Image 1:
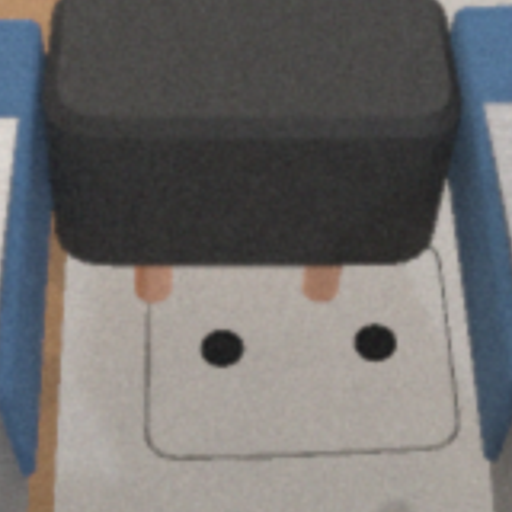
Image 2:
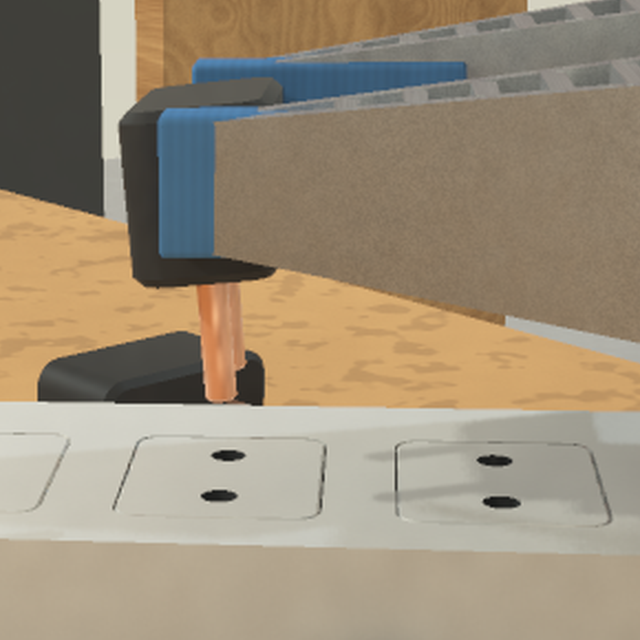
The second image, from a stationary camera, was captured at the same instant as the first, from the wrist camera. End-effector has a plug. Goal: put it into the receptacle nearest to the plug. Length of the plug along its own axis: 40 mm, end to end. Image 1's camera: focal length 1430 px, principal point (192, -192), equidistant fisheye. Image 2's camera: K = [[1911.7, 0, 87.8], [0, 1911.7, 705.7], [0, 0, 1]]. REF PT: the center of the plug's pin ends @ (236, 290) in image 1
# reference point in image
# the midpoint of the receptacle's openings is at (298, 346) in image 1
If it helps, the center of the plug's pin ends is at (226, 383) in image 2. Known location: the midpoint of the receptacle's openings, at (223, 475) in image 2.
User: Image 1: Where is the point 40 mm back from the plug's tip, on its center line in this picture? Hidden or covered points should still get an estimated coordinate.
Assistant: (253, 50)

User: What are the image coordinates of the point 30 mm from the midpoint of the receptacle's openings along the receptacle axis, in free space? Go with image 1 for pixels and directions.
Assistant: (306, 221)

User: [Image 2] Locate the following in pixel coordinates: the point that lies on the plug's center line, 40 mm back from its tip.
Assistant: (203, 97)

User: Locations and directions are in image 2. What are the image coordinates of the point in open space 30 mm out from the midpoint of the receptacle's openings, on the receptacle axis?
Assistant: (225, 279)

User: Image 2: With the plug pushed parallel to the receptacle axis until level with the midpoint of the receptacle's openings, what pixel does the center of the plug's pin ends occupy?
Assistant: (225, 491)

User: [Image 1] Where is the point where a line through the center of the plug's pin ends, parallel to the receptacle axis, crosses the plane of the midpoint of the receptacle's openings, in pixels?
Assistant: (237, 354)

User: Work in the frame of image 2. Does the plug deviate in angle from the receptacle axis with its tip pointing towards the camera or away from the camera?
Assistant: Towards

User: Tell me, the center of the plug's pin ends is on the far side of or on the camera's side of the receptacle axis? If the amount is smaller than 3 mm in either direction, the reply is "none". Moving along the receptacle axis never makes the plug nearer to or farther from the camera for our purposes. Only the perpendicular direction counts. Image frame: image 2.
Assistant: Camera's side

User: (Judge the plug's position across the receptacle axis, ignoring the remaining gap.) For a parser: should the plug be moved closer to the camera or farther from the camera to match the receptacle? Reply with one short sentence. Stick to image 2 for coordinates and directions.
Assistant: It should be moved farther from the camera.

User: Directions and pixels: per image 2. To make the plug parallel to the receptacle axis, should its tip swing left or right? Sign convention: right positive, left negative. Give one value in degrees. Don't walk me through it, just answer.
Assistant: -5

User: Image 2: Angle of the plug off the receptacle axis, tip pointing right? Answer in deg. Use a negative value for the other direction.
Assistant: 5

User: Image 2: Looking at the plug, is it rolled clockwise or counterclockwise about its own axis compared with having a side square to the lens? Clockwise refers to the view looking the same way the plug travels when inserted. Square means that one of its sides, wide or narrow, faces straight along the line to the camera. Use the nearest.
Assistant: Clockwise

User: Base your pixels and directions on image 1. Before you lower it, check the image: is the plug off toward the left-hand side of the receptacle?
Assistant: Yes

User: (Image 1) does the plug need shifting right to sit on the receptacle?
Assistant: yes
